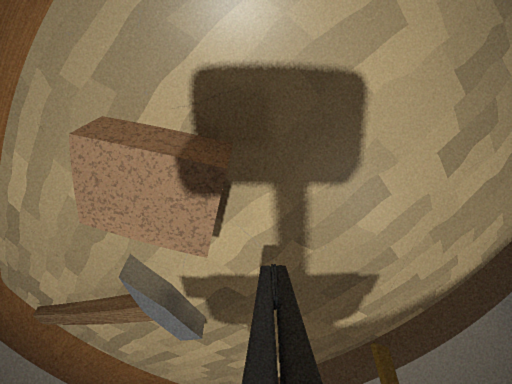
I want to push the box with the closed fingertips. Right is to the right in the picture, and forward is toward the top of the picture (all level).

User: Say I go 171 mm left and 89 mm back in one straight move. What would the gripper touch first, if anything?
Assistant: Nothing
